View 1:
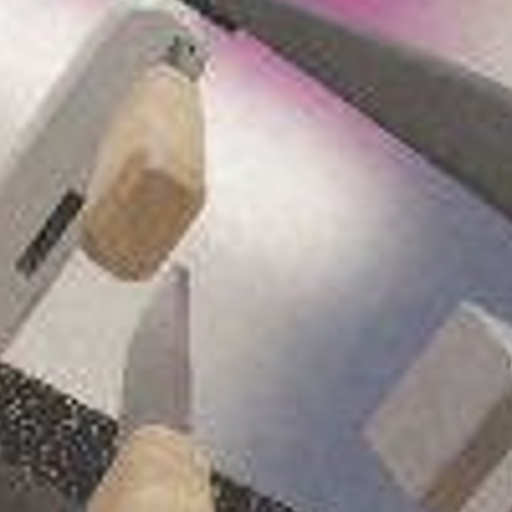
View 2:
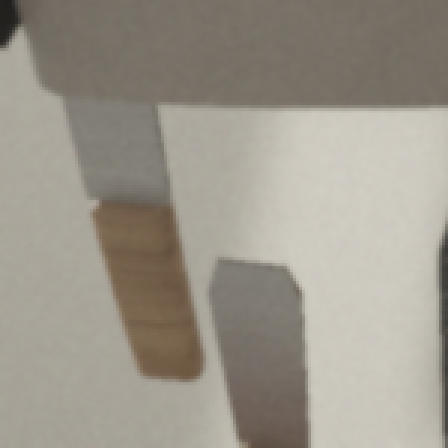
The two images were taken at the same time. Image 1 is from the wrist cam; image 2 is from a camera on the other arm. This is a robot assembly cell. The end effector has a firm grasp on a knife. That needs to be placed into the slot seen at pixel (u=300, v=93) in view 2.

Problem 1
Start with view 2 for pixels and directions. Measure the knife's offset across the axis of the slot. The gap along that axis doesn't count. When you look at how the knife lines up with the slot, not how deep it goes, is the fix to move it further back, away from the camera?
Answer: Yes
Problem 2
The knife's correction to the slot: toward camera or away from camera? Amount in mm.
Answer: Away from camera, 16 mm.
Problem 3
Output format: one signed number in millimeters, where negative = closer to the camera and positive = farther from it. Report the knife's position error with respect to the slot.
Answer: -16
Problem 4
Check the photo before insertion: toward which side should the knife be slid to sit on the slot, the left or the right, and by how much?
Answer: The right, 9 mm
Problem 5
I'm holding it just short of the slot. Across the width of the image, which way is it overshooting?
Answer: To the left.
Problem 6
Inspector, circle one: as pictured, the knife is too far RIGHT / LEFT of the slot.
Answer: Left
